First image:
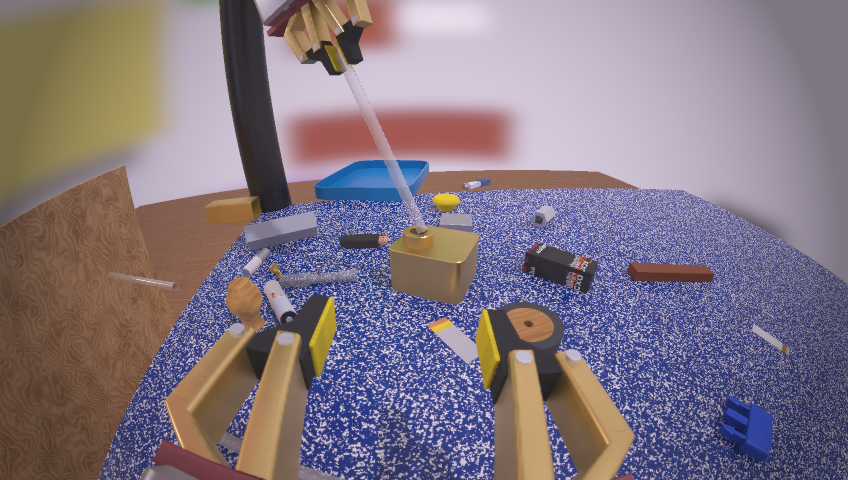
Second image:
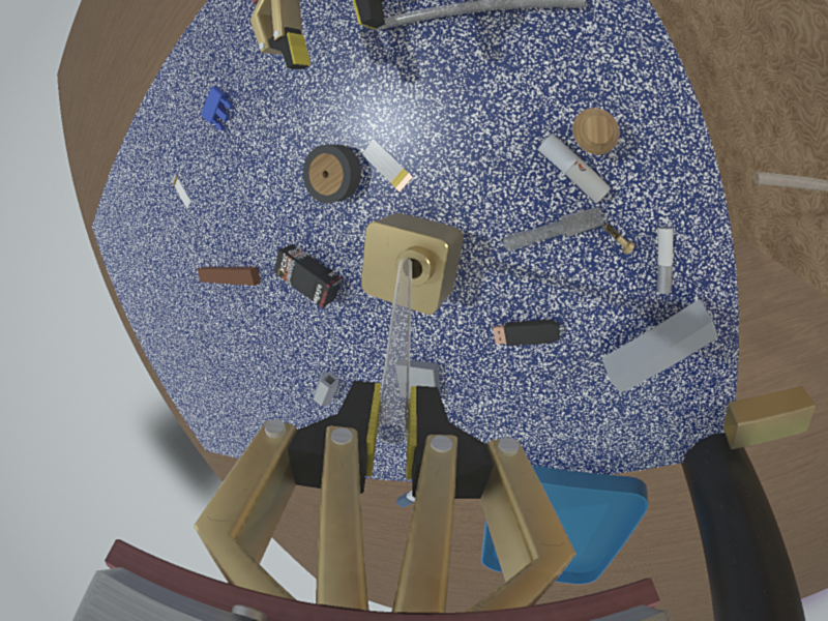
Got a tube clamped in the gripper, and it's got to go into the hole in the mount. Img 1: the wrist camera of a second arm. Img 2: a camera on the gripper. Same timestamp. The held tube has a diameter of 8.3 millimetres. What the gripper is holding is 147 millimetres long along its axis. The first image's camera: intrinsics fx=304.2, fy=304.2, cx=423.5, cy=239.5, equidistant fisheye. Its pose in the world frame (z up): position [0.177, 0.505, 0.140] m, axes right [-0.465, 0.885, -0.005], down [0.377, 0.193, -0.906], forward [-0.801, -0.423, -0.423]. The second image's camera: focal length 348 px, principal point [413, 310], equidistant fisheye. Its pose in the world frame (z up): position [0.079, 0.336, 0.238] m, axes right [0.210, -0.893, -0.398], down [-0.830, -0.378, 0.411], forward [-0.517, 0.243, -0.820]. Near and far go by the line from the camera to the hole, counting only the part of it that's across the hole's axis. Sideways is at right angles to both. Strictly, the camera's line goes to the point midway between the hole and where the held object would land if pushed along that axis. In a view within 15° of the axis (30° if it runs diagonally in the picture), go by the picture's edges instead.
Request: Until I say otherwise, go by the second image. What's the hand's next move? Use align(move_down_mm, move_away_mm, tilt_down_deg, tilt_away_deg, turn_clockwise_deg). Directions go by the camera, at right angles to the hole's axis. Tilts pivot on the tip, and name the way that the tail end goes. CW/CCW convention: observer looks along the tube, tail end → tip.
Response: align(4.8, -1.0, -13, 20, 0)
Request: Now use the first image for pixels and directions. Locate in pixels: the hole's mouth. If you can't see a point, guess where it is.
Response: [418, 230]
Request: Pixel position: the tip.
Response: [422, 230]
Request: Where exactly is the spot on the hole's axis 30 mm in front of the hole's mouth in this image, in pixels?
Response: [418, 193]
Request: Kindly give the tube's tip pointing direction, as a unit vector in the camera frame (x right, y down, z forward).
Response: [0.40, 0.86, 0.33]
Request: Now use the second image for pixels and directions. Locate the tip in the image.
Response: [405, 264]
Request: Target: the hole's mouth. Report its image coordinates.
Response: [412, 268]
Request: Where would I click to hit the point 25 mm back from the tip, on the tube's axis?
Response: [404, 276]
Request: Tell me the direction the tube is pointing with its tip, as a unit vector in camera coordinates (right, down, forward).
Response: [0.00, -0.41, 0.91]
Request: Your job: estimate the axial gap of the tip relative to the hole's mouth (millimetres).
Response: 2
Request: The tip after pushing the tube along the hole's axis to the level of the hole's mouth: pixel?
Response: [406, 263]
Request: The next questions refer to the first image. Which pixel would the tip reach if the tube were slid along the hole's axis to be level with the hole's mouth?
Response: [422, 232]
